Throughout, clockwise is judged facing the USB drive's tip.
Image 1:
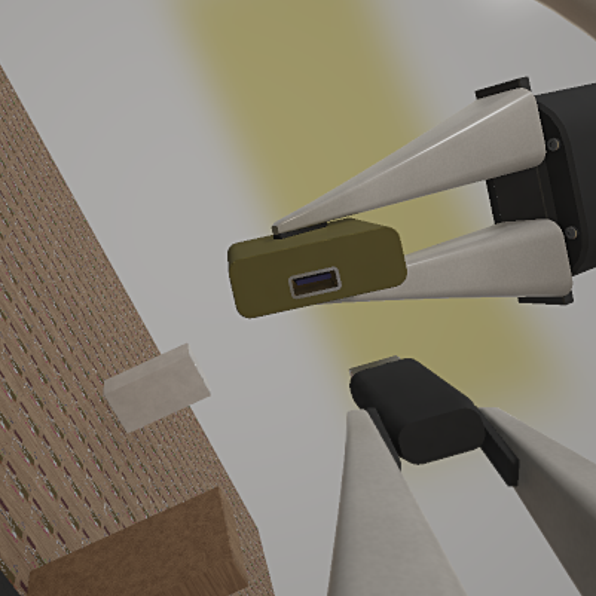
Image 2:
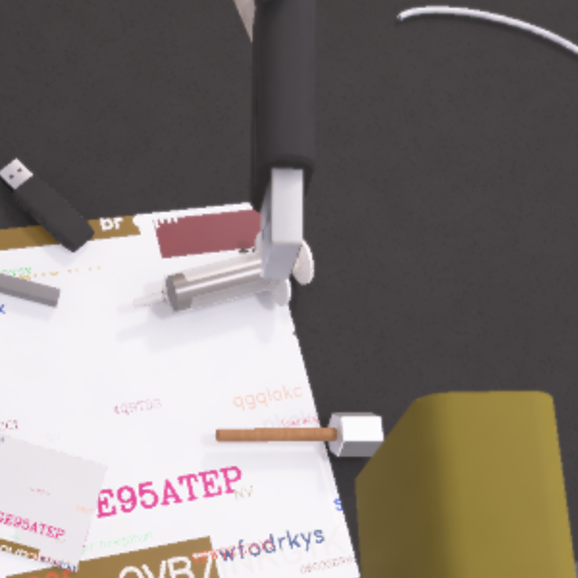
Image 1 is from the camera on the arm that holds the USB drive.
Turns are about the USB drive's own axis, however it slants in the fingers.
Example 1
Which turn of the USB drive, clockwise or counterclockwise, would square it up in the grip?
Counterclockwise
